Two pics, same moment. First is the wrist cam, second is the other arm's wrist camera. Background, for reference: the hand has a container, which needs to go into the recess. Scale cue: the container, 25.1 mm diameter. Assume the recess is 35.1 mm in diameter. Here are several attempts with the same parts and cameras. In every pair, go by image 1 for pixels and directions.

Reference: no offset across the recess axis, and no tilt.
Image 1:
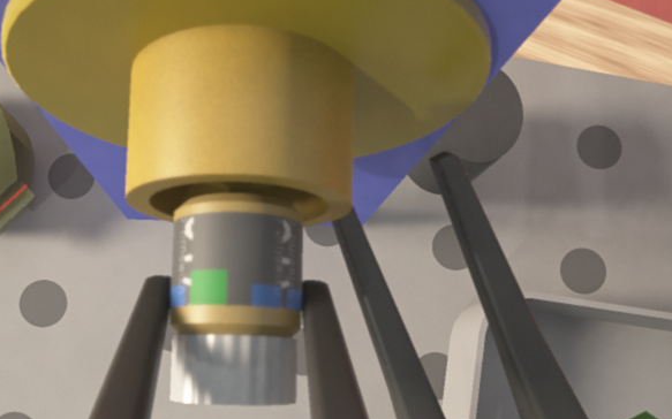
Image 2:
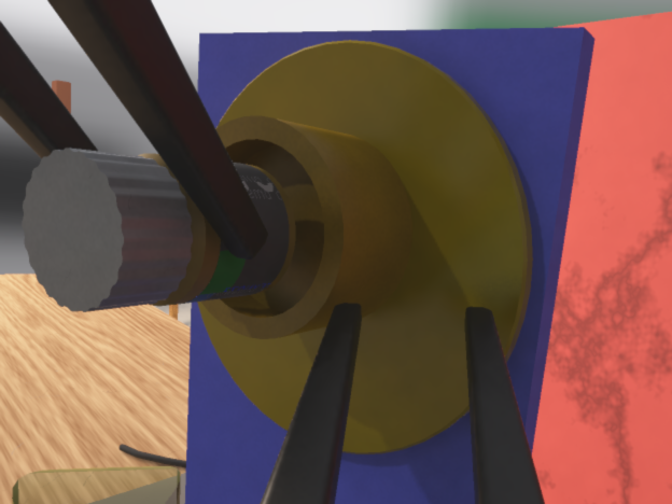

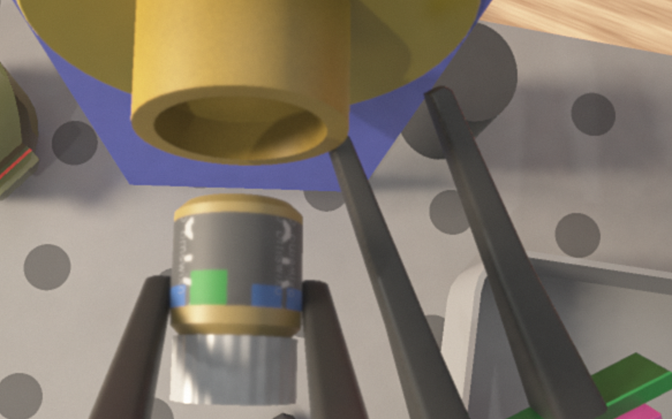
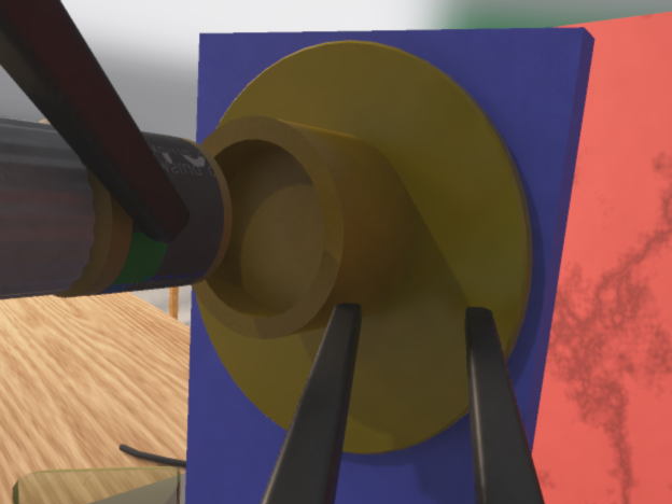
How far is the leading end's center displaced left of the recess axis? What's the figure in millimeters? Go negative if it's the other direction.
-0.2
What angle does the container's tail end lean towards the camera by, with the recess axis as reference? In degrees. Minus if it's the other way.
0
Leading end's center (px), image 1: [239, 207]
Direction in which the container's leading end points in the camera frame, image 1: [0.03, -0.99, 0.10]
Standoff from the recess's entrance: 16.5 mm

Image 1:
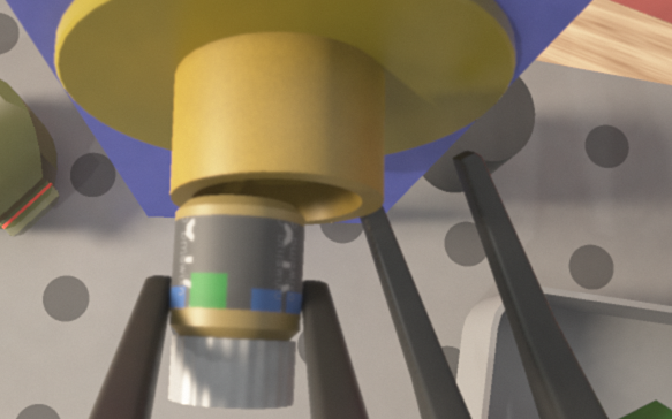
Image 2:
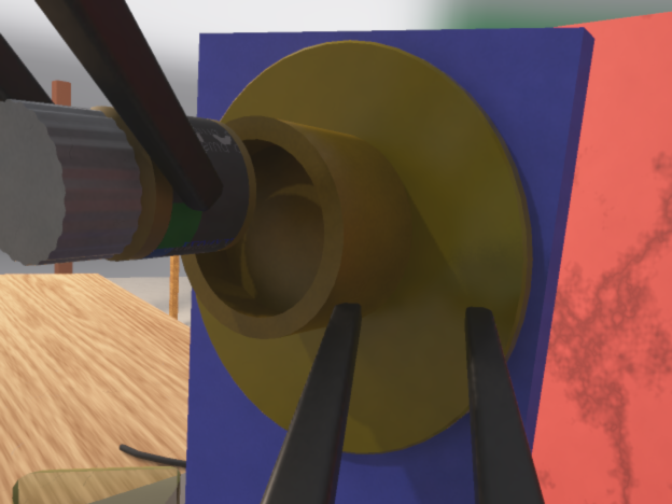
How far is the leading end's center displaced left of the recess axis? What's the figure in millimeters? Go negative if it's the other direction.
7.0
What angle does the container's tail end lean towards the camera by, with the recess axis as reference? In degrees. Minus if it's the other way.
-3
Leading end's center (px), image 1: [241, 207]
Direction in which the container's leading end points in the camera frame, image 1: [0.05, -1.00, 0.05]
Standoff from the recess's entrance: 3.0 mm

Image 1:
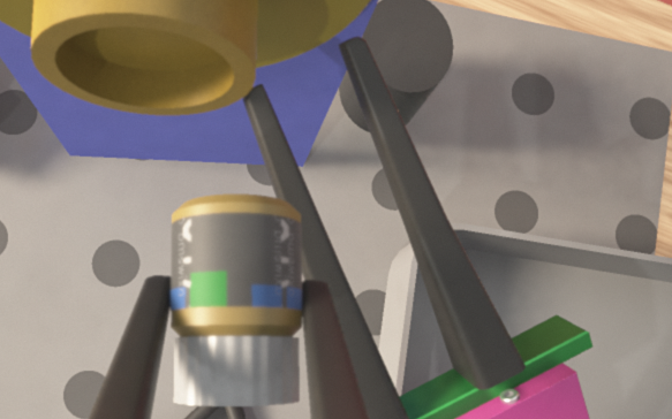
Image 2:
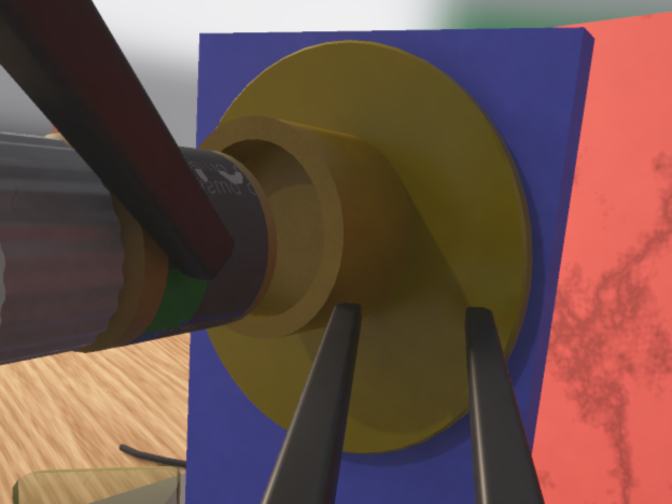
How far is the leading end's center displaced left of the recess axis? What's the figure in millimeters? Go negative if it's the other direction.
-18.8
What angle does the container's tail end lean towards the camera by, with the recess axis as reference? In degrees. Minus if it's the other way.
-1
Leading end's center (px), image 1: [236, 207]
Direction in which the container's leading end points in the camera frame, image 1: [0.00, -1.00, 0.09]
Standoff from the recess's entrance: 27.0 mm

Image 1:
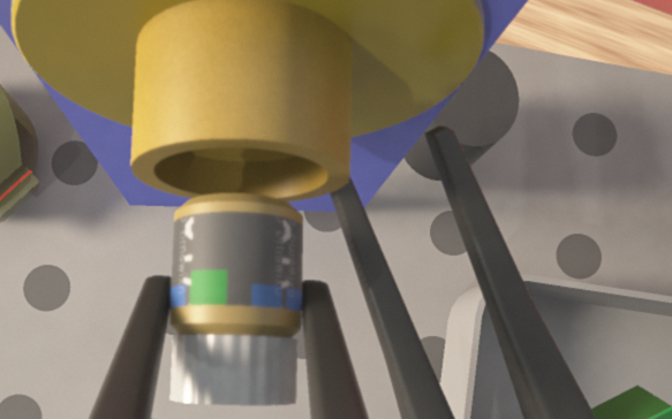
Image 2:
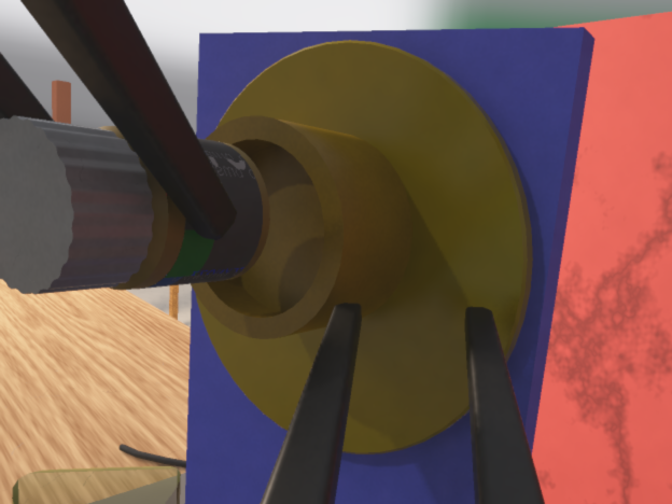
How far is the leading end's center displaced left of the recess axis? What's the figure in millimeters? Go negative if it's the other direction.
0.1
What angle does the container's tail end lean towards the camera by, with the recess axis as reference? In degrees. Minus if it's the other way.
0
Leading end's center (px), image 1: [239, 207]
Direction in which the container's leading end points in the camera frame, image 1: [0.03, -0.99, 0.10]
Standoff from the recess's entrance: 7.3 mm

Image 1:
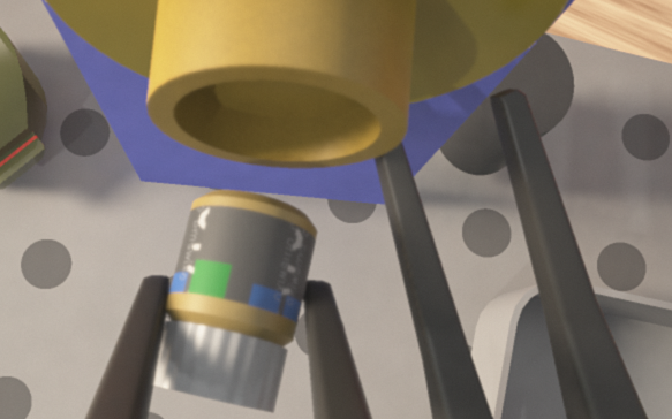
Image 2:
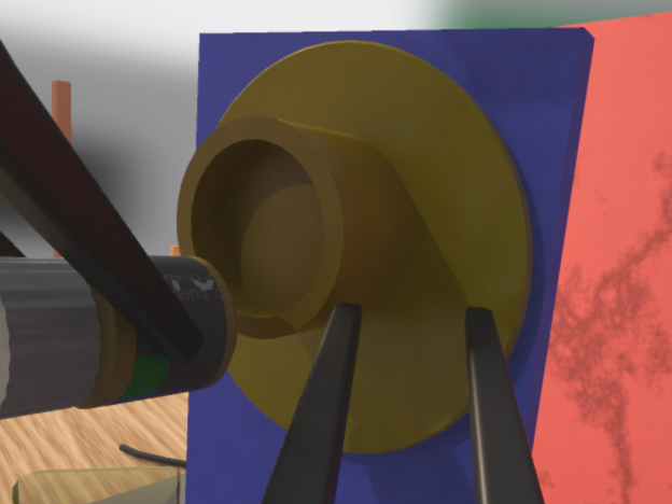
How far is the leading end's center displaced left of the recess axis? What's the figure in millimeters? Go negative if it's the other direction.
2.0
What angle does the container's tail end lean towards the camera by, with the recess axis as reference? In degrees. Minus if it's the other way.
2
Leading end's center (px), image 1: [257, 210]
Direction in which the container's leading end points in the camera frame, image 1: [0.23, -0.96, 0.15]
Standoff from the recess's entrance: 10.4 mm
